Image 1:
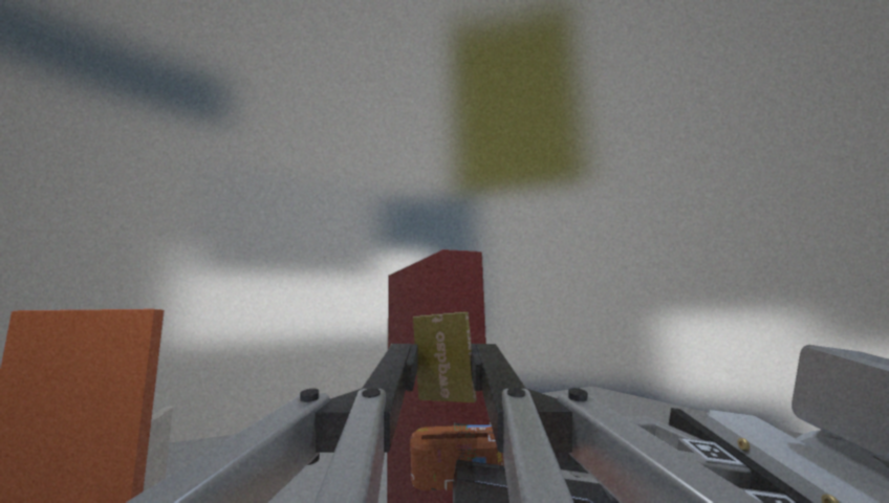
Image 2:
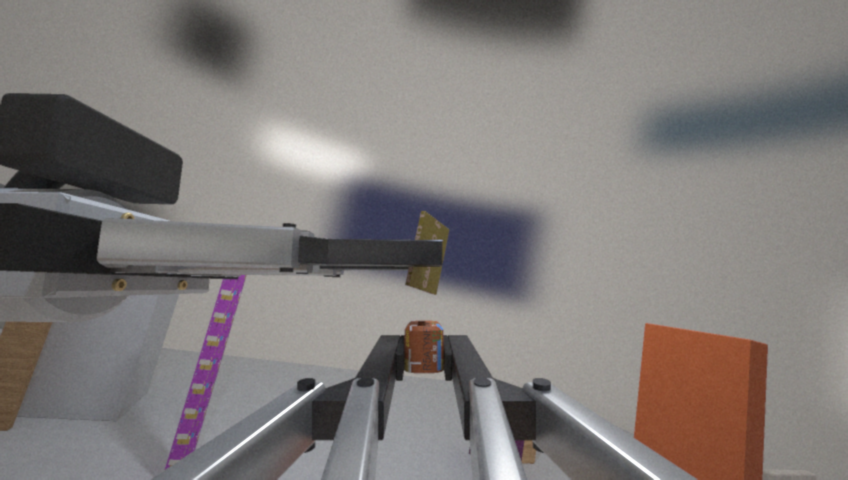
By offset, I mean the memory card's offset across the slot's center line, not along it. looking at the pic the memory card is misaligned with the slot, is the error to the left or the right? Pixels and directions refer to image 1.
to the left

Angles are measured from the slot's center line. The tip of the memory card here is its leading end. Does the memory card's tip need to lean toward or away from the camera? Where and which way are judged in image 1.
It needs to lean away from the camera.

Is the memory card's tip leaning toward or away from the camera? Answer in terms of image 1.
It's leaning toward the camera.

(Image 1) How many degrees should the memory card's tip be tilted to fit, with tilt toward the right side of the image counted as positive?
-3°

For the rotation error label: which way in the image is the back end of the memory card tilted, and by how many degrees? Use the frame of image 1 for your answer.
Left, 3°
